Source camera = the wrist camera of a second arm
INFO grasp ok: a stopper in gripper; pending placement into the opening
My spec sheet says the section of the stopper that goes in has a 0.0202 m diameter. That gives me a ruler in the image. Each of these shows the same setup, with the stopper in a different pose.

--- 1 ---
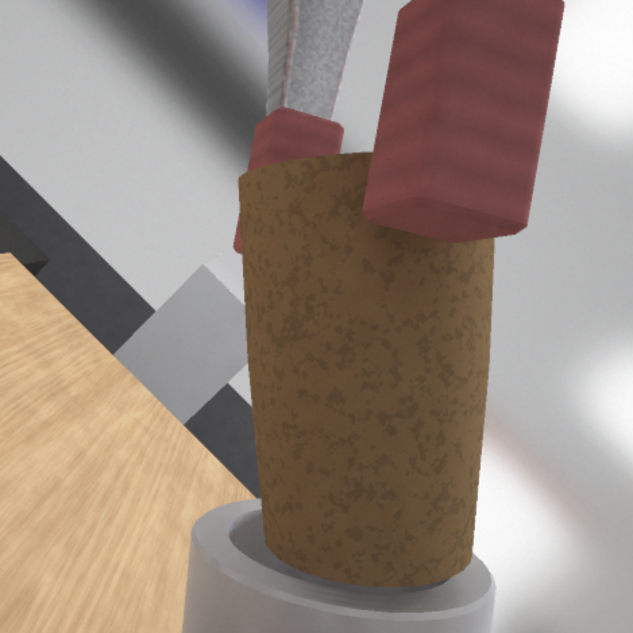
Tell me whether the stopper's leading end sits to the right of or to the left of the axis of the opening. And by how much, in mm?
Right, 2 mm
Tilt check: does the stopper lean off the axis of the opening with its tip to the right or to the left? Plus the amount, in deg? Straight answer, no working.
Right, 6 deg
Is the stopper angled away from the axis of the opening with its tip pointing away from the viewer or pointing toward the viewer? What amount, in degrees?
Away, 4 deg
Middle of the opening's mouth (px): (336, 542)

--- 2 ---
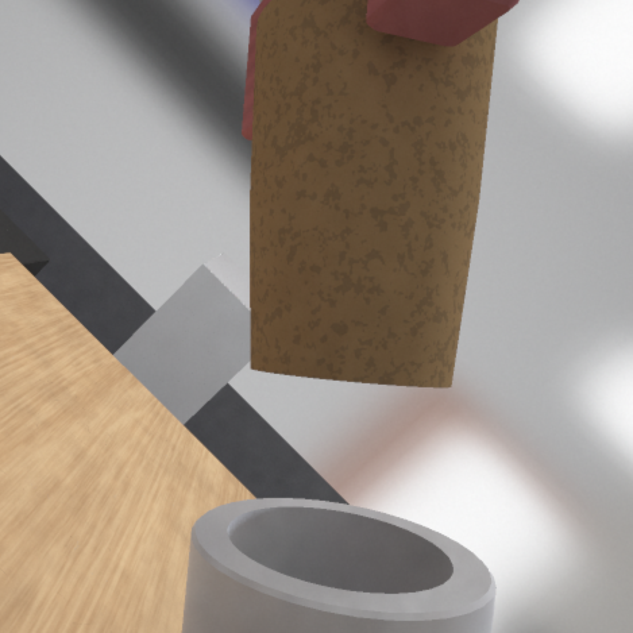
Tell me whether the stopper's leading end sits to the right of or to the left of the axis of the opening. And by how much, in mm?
0 mm
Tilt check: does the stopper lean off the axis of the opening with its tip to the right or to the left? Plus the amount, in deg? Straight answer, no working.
Right, 1 deg
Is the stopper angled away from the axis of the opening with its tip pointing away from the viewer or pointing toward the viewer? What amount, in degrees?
Toward, 3 deg
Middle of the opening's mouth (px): (336, 542)

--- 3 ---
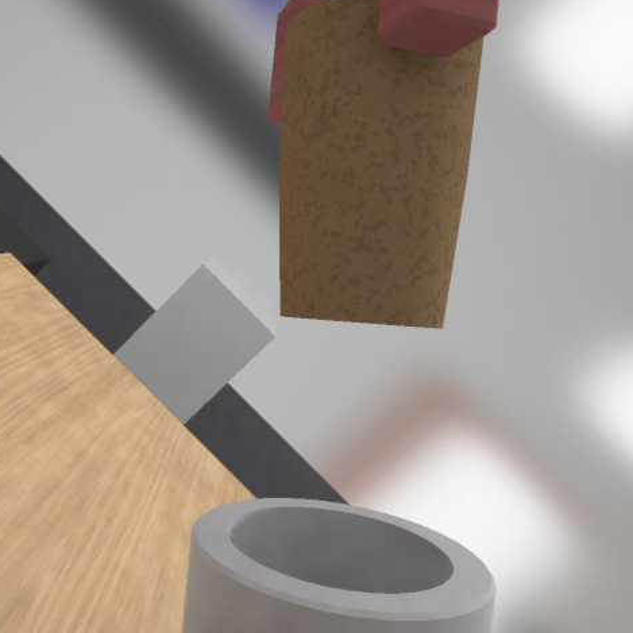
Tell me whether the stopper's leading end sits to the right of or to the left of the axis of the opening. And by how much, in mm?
0 mm
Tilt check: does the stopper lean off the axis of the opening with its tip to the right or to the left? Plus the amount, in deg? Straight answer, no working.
Right, 1 deg
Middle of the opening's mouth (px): (336, 542)

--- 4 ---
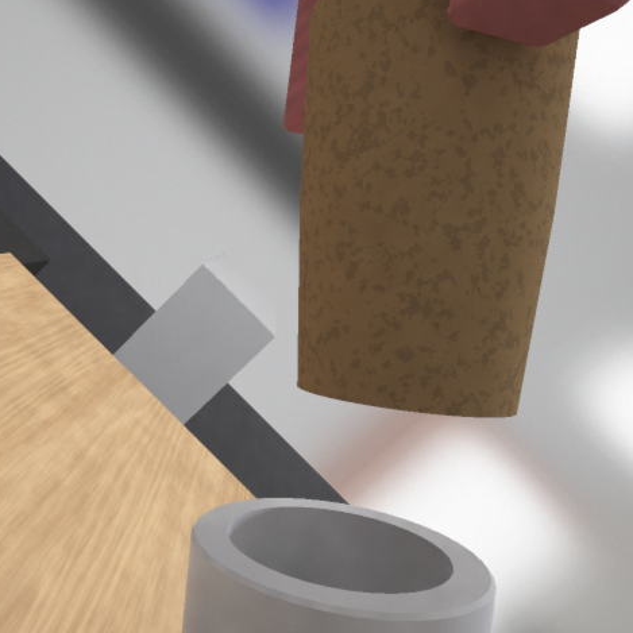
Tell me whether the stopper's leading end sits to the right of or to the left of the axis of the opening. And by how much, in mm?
Right, 4 mm
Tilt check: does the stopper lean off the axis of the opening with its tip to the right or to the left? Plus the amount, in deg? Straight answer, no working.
0 deg
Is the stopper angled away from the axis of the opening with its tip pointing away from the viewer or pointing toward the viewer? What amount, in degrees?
0 deg
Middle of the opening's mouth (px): (336, 542)

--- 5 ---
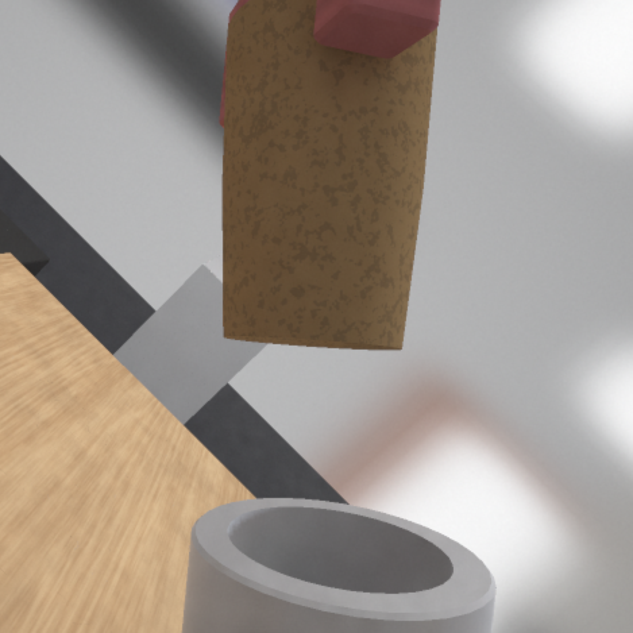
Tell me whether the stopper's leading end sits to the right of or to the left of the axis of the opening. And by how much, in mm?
Left, 4 mm
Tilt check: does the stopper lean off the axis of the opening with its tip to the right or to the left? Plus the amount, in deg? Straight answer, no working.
Right, 2 deg
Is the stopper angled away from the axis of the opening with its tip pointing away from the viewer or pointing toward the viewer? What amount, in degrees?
Toward, 5 deg
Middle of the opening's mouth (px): (336, 542)

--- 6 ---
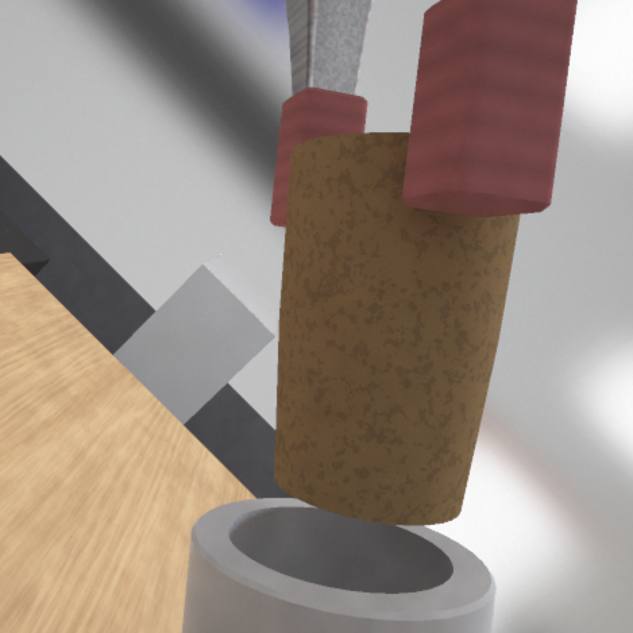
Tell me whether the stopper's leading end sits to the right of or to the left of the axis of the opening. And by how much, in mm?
Right, 2 mm
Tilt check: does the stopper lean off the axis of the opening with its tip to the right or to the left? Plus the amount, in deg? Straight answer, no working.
Left, 1 deg
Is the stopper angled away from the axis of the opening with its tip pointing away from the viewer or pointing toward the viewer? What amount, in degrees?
Away, 2 deg
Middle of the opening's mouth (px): (336, 542)

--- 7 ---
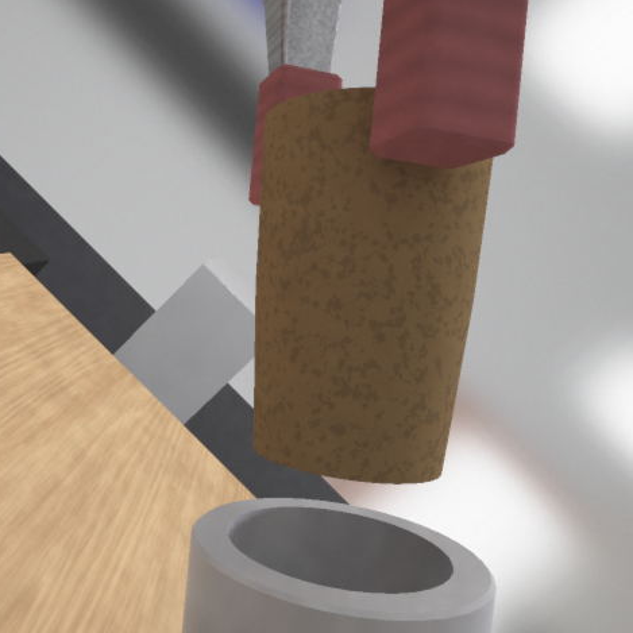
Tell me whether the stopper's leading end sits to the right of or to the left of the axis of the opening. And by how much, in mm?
0 mm
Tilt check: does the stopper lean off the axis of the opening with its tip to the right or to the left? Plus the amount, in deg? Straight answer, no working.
0 deg
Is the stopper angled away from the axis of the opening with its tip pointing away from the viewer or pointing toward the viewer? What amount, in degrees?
0 deg
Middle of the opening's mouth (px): (336, 542)

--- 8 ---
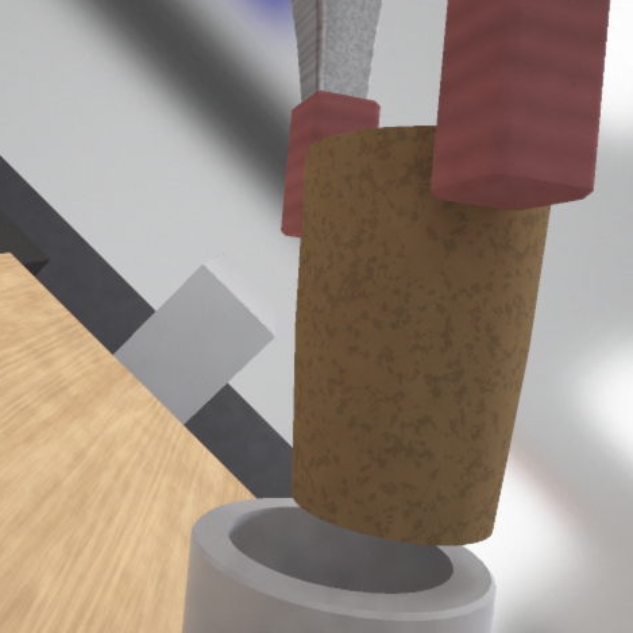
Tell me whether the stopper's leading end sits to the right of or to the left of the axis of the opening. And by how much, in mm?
Right, 4 mm
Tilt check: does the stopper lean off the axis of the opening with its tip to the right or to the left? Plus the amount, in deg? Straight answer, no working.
0 deg
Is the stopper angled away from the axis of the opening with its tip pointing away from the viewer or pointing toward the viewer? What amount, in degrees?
Away, 1 deg
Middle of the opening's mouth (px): (336, 542)
